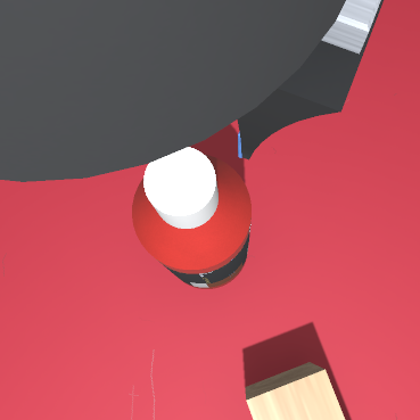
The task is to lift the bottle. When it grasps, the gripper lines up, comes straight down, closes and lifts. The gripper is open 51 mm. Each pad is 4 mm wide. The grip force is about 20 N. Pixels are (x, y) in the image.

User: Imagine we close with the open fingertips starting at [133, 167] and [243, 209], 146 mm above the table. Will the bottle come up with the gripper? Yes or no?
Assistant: Yes
